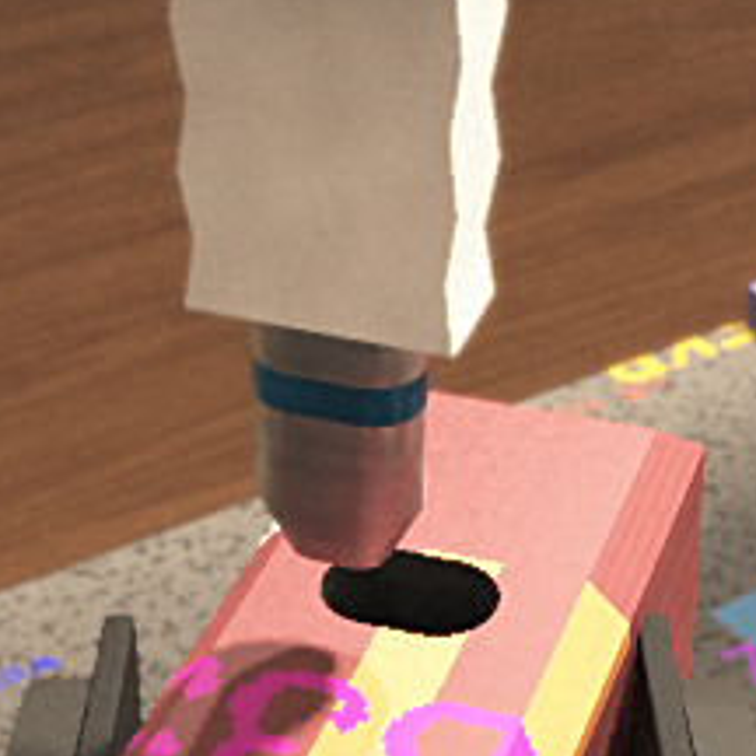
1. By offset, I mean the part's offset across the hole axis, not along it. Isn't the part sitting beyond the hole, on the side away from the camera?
No
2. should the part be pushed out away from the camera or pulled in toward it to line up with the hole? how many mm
pushed out away from the camera, 2.2 mm
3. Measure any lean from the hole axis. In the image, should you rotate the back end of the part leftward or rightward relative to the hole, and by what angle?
Leftward, 3°
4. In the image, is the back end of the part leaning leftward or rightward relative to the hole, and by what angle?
Rightward, 3°
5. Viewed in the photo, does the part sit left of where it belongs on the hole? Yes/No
Yes
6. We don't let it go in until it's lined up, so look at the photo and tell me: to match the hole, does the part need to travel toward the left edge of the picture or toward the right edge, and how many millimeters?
Toward the right edge, 3.4 mm
